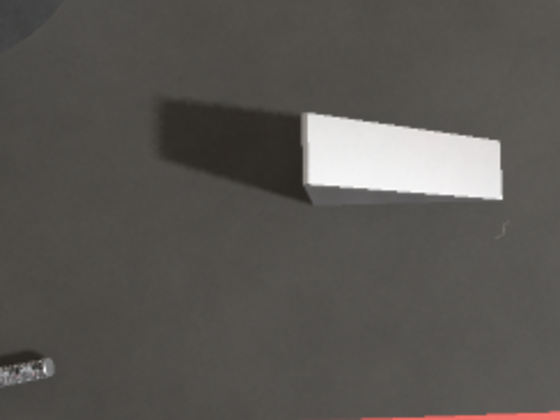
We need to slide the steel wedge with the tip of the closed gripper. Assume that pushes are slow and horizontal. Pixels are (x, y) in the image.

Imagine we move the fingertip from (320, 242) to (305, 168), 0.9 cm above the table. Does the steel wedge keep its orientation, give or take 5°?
No
